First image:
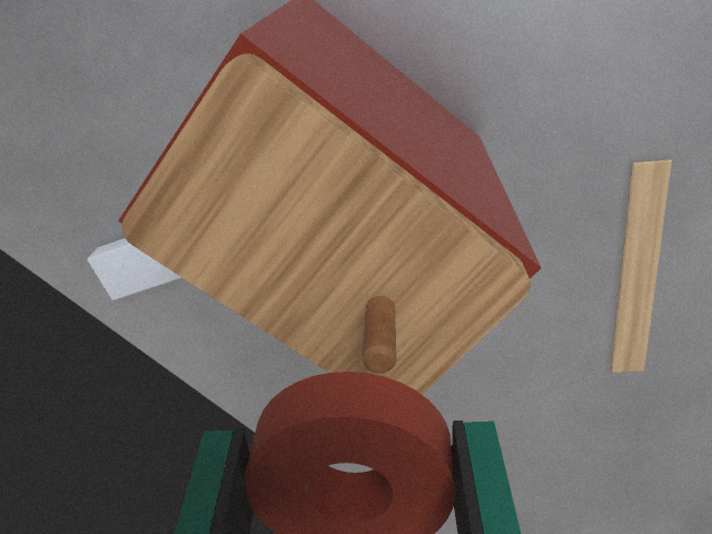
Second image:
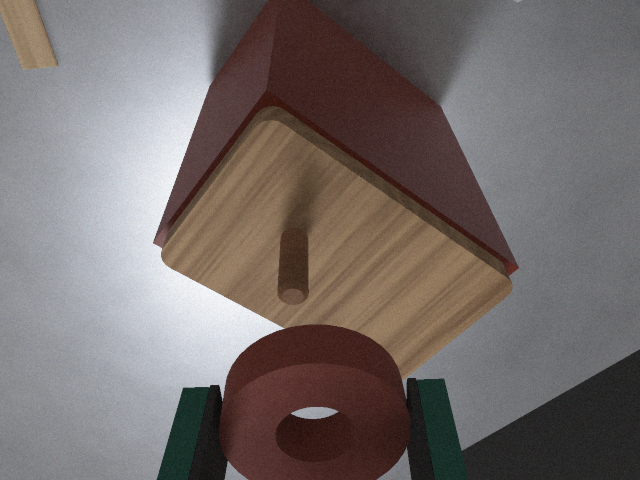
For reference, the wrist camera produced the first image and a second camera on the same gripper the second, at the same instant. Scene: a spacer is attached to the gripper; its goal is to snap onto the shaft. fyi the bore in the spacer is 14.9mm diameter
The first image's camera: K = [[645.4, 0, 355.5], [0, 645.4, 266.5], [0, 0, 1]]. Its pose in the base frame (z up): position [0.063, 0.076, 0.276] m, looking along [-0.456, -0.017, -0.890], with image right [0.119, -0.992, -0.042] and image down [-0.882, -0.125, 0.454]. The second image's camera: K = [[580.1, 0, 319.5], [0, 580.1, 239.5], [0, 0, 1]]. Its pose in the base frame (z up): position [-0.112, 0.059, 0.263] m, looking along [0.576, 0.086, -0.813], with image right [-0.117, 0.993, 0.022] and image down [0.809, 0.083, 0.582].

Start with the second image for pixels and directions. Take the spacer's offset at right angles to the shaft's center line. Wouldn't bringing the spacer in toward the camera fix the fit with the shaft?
Yes
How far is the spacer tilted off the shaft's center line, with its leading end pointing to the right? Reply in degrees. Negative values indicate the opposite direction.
-1
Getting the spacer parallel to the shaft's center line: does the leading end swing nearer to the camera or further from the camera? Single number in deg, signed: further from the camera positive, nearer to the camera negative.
-5
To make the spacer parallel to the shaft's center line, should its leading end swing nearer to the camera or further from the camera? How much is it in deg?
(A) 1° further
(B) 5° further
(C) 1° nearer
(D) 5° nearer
D
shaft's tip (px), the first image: (379, 362)
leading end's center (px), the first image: (352, 444)
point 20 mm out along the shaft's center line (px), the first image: (378, 423)
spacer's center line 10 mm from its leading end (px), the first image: (349, 489)
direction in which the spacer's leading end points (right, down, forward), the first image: [0.06, -0.53, 0.85]
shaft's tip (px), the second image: (292, 296)
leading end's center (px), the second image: (313, 392)
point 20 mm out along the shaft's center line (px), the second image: (291, 359)
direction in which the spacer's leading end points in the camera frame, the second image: [-0.04, -0.51, 0.86]
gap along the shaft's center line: 27.8 mm
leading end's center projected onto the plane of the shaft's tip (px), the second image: (312, 300)
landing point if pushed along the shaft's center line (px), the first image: (358, 356)
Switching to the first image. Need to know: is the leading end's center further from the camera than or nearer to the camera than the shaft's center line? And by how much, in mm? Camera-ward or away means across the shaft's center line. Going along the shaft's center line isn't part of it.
nearer, 1.3 mm
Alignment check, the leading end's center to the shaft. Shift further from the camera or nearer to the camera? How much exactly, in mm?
further, 1.3 mm
